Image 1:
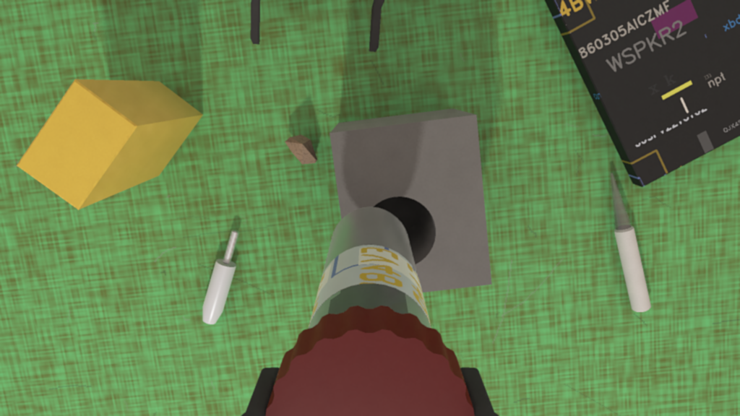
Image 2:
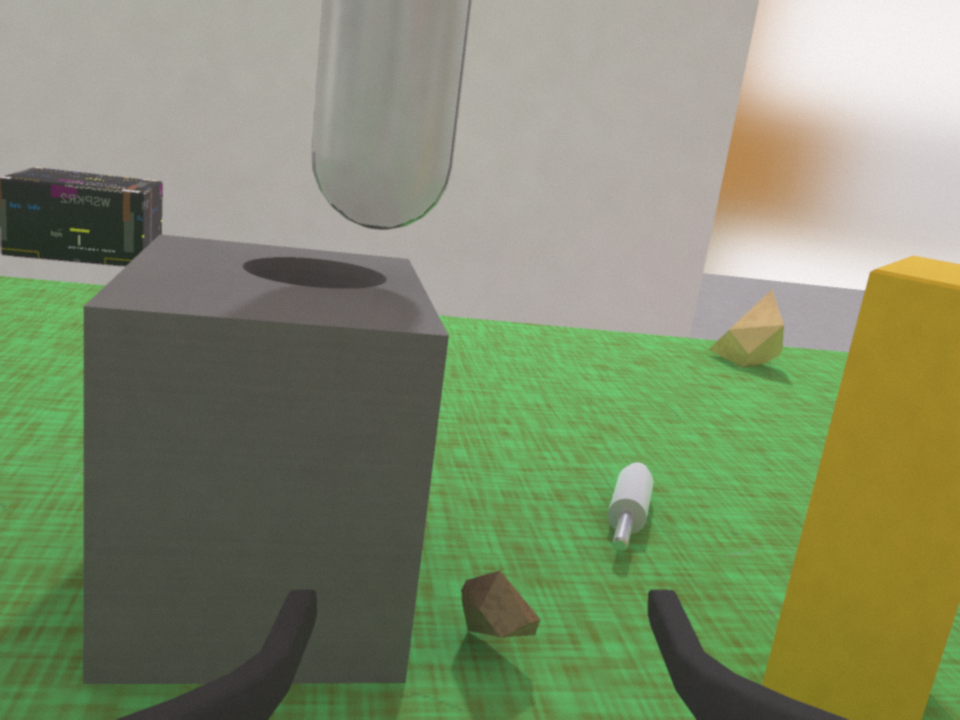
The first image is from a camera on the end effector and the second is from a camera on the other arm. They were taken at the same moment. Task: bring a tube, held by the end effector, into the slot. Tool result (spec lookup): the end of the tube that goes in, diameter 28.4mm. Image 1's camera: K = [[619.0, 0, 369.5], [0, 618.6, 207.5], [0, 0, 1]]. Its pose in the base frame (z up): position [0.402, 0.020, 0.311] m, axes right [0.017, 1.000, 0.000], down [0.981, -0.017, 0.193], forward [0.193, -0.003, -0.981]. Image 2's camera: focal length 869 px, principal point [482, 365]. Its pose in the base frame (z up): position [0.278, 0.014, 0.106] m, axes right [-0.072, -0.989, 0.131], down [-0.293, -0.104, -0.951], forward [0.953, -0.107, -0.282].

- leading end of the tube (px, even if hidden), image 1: [370, 236]
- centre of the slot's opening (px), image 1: [398, 232]
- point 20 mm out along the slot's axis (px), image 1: [401, 245]
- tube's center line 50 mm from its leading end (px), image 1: [370, 275]
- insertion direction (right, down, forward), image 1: [0.00, -0.19, 0.98]
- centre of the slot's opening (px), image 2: [315, 271]
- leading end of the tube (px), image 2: [375, 227]
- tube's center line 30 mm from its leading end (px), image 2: [390, 75]
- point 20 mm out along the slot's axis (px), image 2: [323, 175]
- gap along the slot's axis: 11 mm
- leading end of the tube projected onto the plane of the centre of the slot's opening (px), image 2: [370, 279]
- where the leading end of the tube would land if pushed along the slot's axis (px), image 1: [370, 230]
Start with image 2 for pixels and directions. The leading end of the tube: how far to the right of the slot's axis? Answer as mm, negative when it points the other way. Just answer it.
11
